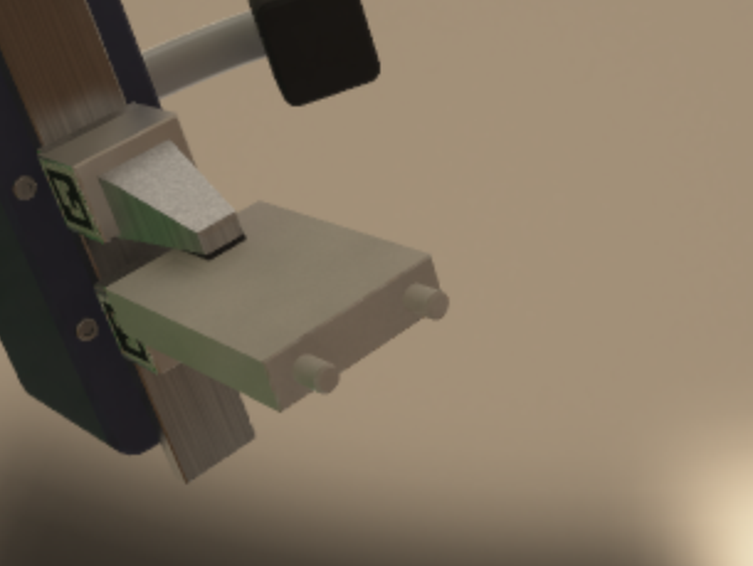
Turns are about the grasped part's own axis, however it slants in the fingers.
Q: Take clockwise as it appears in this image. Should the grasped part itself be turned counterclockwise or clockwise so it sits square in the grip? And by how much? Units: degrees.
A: 0 degrees
